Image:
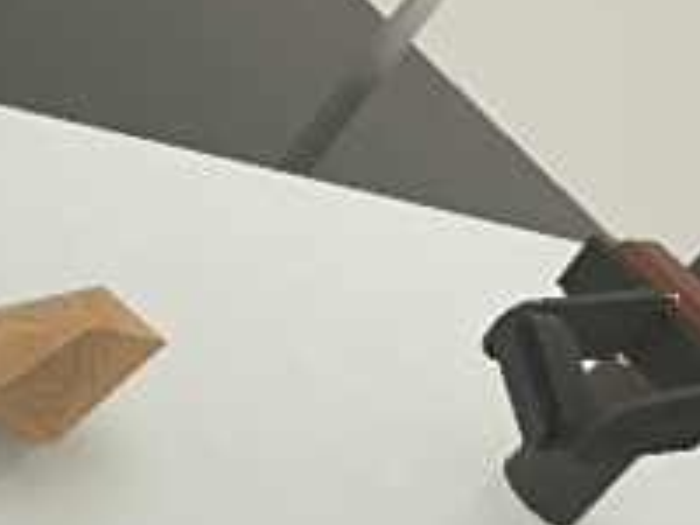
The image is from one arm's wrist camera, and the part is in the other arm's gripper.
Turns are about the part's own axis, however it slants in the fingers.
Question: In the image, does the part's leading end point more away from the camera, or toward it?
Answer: Toward
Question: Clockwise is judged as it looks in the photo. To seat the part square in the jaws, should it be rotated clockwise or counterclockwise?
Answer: Counterclockwise
